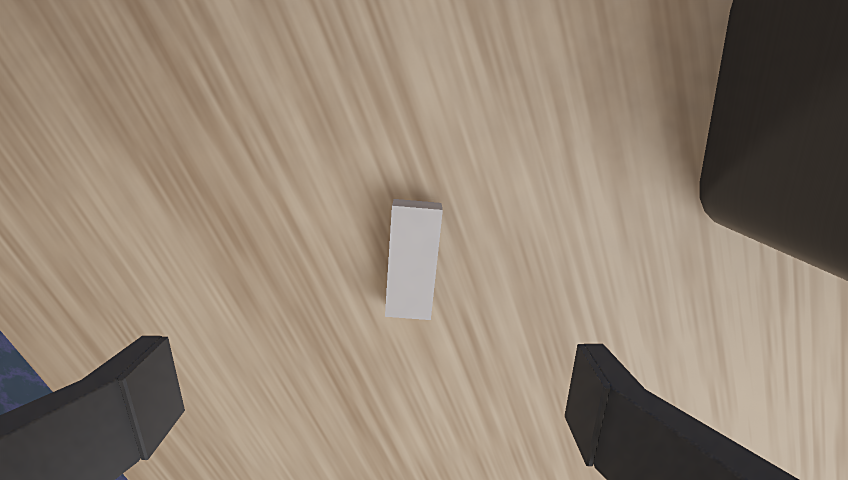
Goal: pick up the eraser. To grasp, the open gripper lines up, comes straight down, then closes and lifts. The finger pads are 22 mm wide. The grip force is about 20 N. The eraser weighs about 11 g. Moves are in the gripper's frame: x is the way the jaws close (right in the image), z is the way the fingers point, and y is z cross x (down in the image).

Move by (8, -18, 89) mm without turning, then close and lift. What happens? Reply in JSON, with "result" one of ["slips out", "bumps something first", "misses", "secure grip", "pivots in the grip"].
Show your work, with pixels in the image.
Open fingertips: (304, 205) and (522, 210)
Their height above the table: 6 mm
Way in: clear.
The fingers overlap it by 6 mm from their tips.
Width at the pads: 21 mm
Once gripped, the pads press on it head-on.
Weight: about 11 g
Center of mass: (412, 260), 22 mm horizontally from the middle of where it's gripped
The pads can hold that.
Answer: {"result": "secure grip"}

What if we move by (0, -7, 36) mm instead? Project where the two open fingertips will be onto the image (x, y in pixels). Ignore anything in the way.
(237, 281) and (533, 287)

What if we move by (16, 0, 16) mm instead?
(267, 337) and (606, 343)

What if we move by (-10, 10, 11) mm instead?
(170, 376) and (514, 382)

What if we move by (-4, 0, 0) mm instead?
(160, 374) and (553, 380)

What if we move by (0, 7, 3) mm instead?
(189, 390) and (562, 396)

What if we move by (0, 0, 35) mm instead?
(240, 302) and (532, 307)
